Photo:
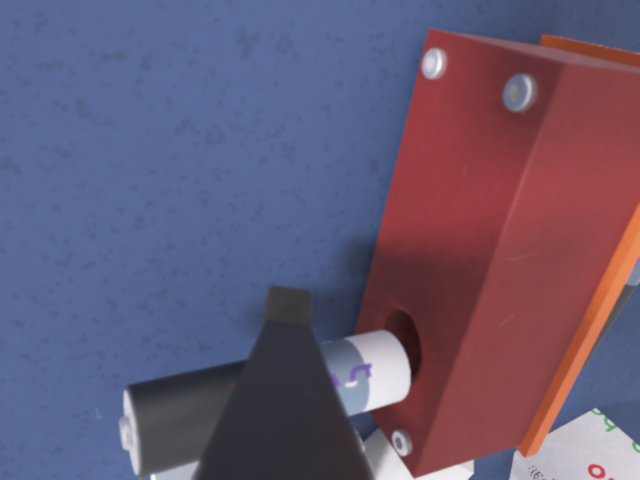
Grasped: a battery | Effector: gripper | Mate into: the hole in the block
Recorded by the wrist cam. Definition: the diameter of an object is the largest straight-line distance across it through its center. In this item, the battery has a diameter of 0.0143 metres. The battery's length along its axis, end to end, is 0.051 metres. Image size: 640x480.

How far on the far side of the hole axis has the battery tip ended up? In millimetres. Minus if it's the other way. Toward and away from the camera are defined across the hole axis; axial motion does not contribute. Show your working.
Tip at (389, 365), hole at (396, 344)
Gap along the axis ≈ 5.5 mm
Pushed straight in, it lands at (411, 360)
Its miss has a component of 11.6 px towards the camera
Scale that way ≈ 2.61 px/mm
Offset = 11.6 / 2.61 = 4.4 mm
Answer: -4.4

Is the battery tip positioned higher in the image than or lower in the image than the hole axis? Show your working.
Tip at (389, 365), hole at (396, 344)
Gap along the axis ≈ 5.5 mm
Pushed straight in, it lands at (411, 360)
Its miss has a component of 19.2 px down in the image
Scale that way ≈ 4.83 px/mm
Offset = 19.2 / 4.83 = 4.0 mm
Answer: lower

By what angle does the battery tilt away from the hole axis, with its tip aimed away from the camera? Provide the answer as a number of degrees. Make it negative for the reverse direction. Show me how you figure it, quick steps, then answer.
If it were straight, the battery would be seen about 58° from end-on
It's seen about 57° from end-on
Its tail end leans 58 - 57 = 1° towards the camera, so its tip points away from the camera
Answer: +1

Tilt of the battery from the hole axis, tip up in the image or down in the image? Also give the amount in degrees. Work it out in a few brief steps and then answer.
Tip at (389, 365)
50 mm back along its center line: (130, 431)
If it were straight, that would be at (128, 416)
The difference has a component of 14.8 px down in the image
At about 6.6 px/mm, that's 14.8 / 6.6 = 2.2 mm
Its tail end leans asin(2.2 / 50) = 3° that way, so its tip points up in the image
Answer: up, 3°
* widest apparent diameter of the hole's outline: 69 px
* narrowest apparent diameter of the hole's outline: 37 px
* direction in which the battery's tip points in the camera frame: [0.88, -0.09, 0.47]
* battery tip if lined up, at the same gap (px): (374, 347)
